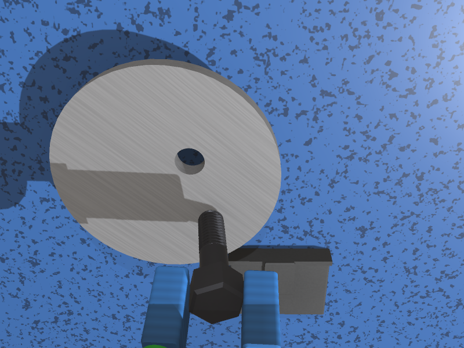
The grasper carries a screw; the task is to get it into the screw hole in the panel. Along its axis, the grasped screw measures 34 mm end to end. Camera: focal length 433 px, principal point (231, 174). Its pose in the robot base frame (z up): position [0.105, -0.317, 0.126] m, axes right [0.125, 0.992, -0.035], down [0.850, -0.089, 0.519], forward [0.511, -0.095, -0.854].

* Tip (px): (210, 219)
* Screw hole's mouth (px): (189, 161)
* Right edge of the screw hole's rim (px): (204, 164)
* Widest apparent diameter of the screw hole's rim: 30 px
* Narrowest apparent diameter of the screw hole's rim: 26 px
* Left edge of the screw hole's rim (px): (174, 159)
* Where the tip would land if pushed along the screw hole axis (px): (211, 215)
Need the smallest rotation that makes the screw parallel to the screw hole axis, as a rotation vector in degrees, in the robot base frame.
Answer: [7, 0, 0]
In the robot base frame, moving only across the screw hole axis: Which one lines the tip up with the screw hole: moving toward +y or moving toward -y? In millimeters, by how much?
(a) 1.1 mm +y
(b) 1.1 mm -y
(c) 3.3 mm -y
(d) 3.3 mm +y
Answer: c
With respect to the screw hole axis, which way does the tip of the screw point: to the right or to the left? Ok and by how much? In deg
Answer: Left, 7°
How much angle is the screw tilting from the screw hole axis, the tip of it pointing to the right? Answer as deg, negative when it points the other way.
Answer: -7
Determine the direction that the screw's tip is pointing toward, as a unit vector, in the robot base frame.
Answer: [-0.01, -0.12, -0.99]
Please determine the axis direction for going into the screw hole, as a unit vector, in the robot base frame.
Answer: [0.00, 0.00, -1.00]
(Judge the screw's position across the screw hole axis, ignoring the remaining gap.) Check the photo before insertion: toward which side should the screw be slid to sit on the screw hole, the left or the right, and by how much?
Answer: The left, 9.2 mm
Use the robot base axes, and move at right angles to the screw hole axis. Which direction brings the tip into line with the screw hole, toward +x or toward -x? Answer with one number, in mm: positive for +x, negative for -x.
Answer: -19.7
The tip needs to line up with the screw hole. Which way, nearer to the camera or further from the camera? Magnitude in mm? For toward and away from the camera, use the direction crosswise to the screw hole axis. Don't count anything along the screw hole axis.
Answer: Nearer, 17.8 mm
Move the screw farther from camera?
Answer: No
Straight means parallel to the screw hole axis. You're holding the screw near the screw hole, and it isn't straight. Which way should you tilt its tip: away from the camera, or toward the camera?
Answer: toward
